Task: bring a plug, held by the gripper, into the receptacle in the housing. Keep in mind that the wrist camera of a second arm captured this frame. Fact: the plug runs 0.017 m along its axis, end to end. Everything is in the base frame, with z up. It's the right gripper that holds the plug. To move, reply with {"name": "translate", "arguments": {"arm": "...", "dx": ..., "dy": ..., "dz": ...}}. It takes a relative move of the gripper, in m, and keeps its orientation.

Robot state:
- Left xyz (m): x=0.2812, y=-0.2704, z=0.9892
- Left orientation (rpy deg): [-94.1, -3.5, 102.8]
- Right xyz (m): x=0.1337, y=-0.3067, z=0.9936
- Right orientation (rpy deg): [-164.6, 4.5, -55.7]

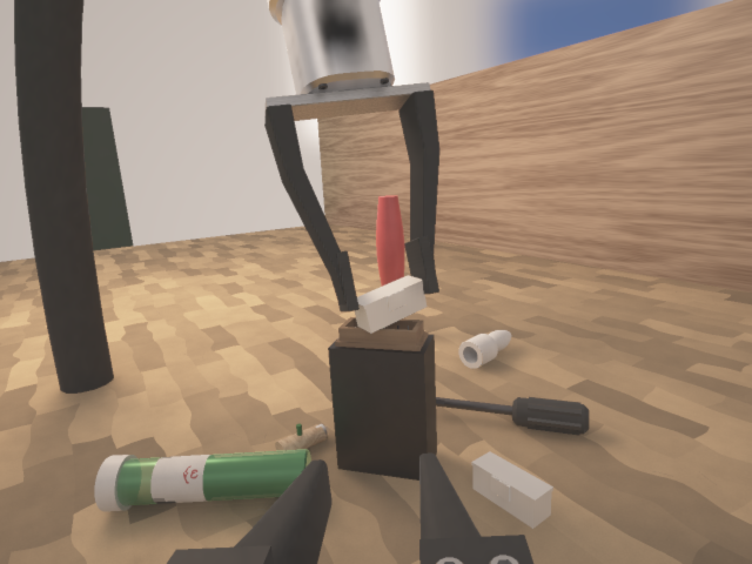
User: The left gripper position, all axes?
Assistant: x=0.2812, y=-0.2704, z=0.9892

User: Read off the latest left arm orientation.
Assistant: [-94.1, -3.5, 102.8]
